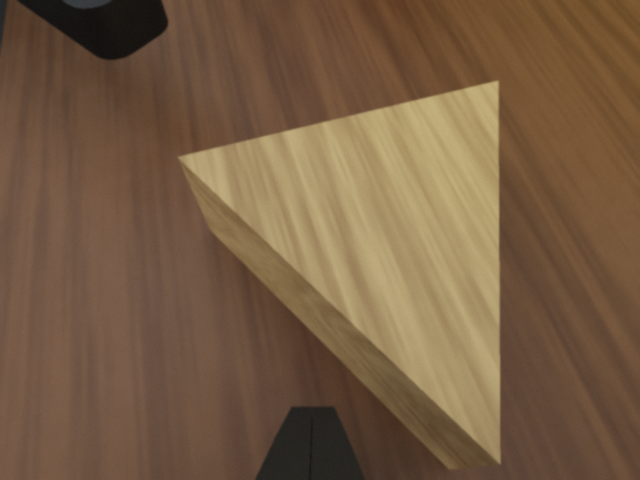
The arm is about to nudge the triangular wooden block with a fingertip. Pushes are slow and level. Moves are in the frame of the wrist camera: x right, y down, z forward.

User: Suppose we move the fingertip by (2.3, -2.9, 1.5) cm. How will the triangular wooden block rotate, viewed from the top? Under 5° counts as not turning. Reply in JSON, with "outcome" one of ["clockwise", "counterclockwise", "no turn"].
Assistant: {"outcome": "counterclockwise"}
